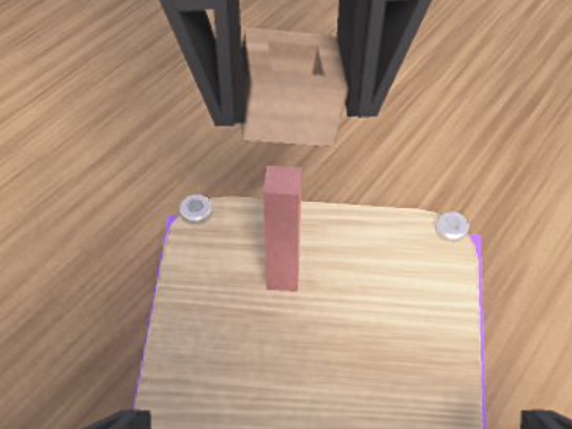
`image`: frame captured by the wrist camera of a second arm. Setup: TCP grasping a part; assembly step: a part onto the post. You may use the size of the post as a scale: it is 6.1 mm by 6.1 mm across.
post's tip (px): (282, 180)
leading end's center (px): (284, 116)
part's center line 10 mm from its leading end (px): (294, 61)
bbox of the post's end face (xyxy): [263, 165, 301, 195]
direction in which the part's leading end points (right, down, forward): [-0.17, 0.65, 0.74]
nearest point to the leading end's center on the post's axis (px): (282, 116)
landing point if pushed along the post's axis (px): (284, 180)

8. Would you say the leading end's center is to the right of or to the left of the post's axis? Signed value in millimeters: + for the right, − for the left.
0.3

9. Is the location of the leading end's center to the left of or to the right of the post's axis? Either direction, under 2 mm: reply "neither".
neither

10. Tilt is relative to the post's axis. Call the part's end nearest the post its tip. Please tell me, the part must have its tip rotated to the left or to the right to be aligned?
To the right.

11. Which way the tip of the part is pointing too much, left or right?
It points too much to the left.

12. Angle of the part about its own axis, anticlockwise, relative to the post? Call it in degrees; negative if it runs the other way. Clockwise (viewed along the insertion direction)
10

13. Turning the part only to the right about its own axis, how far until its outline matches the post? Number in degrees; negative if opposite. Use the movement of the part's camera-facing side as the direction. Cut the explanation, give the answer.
-10

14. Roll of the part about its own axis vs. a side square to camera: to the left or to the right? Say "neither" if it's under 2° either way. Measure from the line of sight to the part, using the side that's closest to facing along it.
right

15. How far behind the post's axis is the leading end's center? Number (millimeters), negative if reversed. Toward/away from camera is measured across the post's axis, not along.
0.0

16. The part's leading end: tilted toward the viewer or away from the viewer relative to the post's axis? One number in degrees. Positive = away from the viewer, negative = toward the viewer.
-10

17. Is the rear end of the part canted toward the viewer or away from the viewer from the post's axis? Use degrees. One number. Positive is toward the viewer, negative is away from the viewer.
-10
